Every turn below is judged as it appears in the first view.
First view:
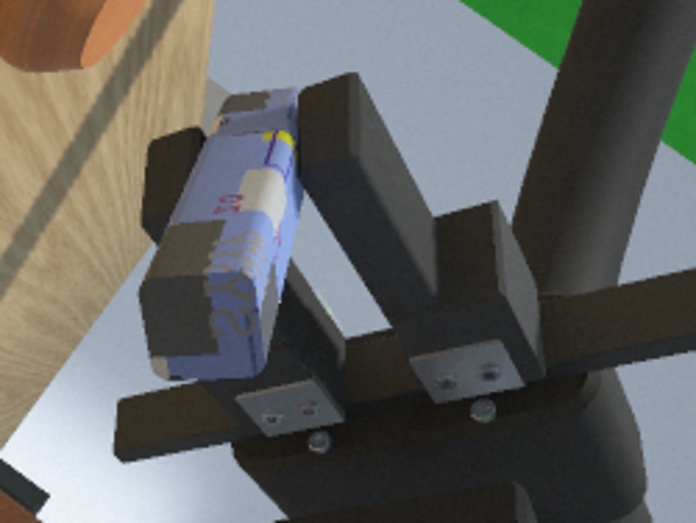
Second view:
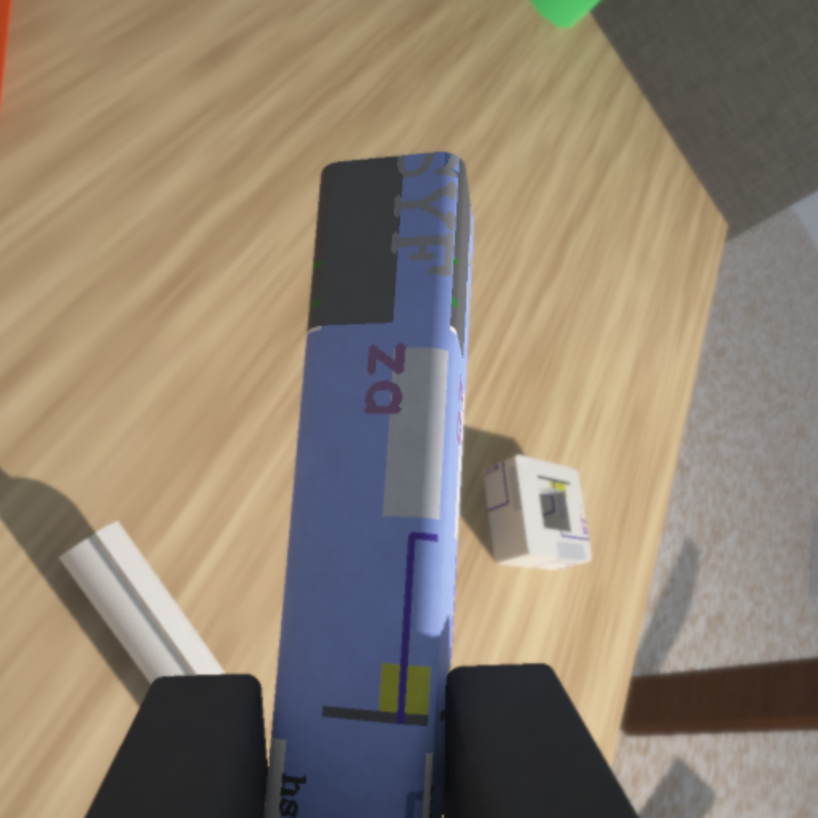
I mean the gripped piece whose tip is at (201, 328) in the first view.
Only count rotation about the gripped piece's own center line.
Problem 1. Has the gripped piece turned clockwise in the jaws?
yes
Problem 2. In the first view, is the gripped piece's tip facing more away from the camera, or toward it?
toward
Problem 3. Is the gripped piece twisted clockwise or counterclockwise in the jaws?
clockwise
